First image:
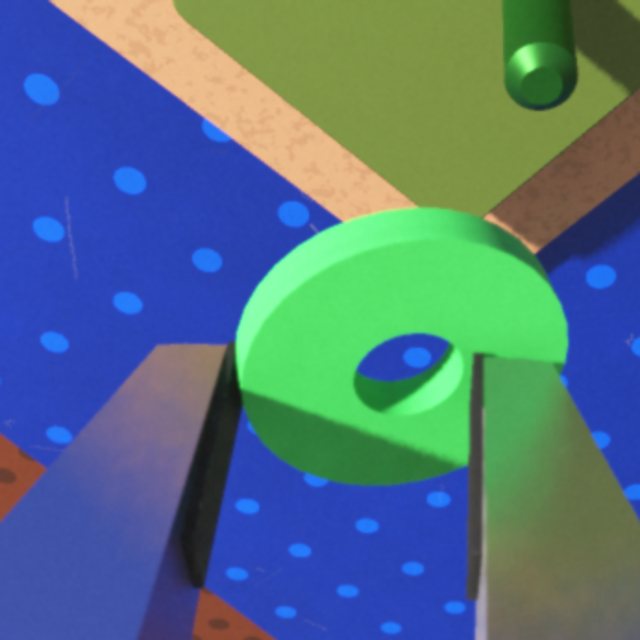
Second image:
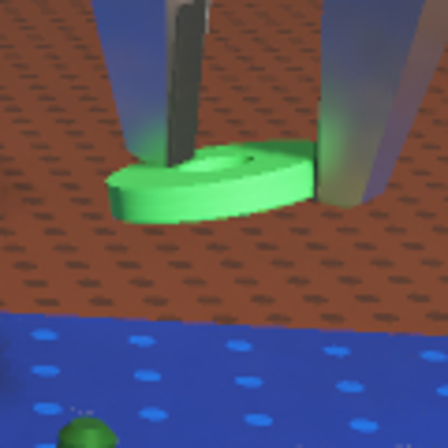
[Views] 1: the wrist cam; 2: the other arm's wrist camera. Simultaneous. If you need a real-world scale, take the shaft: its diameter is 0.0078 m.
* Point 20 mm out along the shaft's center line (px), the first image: (549, 199)
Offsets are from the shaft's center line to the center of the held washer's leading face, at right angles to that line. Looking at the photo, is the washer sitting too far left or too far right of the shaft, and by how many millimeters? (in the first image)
Too far left, 13.5 mm
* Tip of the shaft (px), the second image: (88, 423)
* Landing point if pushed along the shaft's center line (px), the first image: (414, 144)
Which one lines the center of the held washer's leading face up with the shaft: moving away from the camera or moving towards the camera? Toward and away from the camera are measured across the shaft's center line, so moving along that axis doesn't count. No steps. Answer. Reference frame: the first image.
Towards
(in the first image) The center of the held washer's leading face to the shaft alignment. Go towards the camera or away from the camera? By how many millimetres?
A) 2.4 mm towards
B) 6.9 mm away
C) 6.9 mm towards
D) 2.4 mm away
C
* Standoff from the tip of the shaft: 31.6 mm
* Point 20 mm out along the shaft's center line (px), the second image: (98, 276)
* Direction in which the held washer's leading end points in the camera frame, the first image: [-0.22, -0.72, 0.66]
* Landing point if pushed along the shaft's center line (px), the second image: (204, 432)
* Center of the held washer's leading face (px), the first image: (398, 341)
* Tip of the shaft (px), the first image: (541, 86)
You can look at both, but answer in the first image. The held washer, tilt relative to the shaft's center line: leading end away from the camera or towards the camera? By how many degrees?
0°
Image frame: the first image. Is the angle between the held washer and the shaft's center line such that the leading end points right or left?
Left
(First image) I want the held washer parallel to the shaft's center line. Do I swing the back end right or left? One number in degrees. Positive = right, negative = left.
-15
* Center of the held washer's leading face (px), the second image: (221, 198)
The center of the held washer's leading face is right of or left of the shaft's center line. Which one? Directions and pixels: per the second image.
Right
